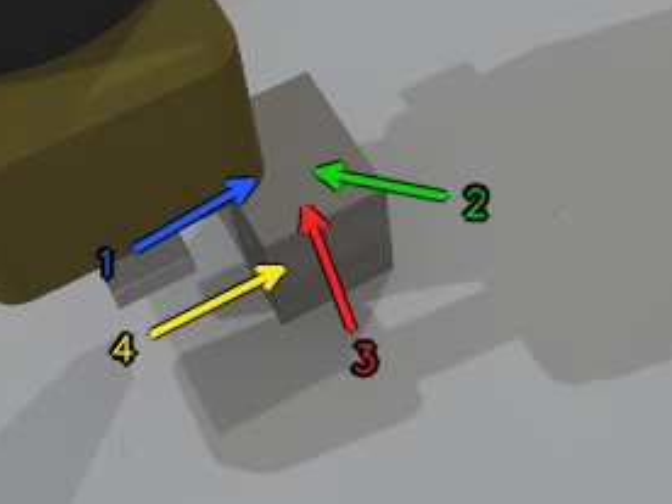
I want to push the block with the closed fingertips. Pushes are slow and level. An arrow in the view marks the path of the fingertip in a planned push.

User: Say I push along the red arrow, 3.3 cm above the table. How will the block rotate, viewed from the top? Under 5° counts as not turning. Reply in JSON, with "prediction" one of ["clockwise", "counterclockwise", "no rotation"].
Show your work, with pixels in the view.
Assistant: The push goes from (351, 328) to (306, 209).
In the view, it goes mostly up.
The center of mass is at (294, 197). Projected to the push's height, it's at (288, 166).
The push's line passes through the center of mass.
Pushing up, through the center of mass, slides it with almost no turn.
Answer: {"prediction": "no rotation"}
